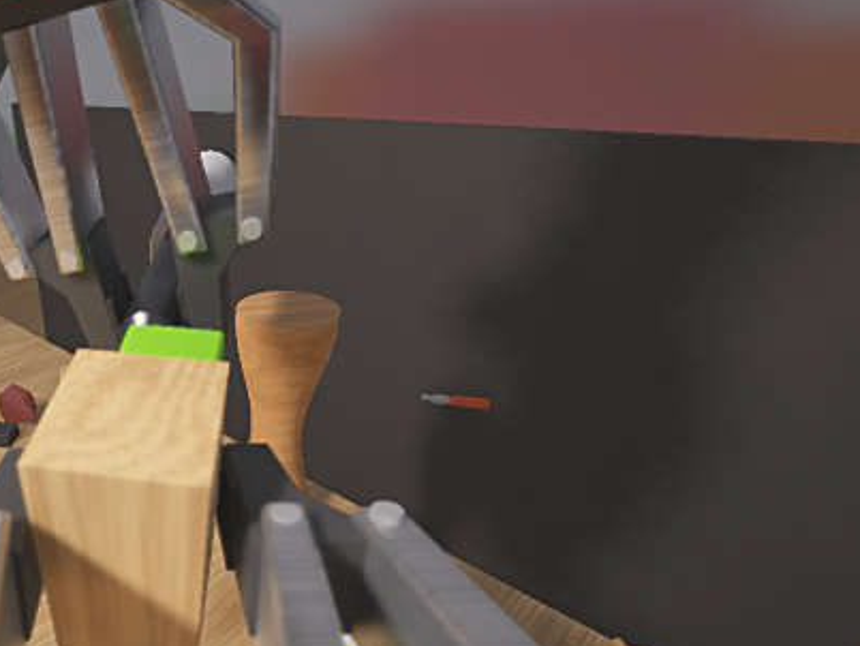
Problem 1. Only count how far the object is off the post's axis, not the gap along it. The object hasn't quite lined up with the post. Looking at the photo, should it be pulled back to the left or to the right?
It should be pulled back to the left.
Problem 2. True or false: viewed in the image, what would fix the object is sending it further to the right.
False
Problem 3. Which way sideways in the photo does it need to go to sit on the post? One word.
left
